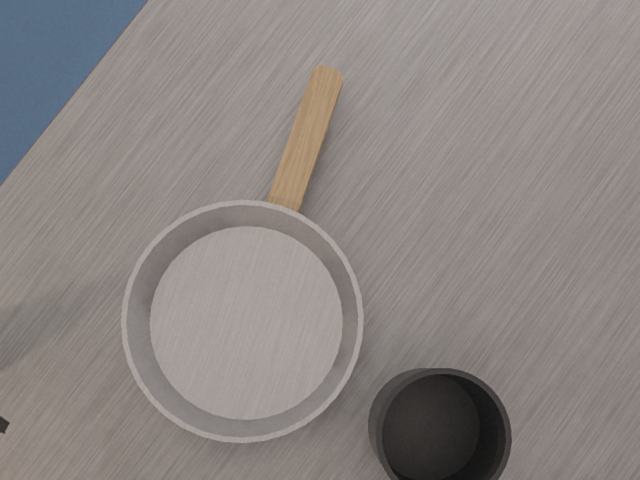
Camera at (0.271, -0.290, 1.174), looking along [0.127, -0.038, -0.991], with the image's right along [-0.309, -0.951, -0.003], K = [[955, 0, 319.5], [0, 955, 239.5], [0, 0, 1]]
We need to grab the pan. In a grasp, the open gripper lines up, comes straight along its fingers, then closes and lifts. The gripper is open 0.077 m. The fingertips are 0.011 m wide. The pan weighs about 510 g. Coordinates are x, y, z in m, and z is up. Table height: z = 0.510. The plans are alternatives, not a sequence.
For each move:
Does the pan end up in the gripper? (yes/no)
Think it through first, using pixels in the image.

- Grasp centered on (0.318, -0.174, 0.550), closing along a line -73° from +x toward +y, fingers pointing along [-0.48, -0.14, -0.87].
Open fingertips: (81, 387) and (180, 319)
Their height above the table: 0.040 m
Way in: clear.
Between the pads: nothing. They close 0.002 m short of it.
Answer: no

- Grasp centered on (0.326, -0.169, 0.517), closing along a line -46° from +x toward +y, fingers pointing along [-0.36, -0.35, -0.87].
Open fingertips: (102, 396) and (157, 296)
Their height above the table: 0.007 m
Way in: a finger hits the pan at (132, 274).
Answer: no
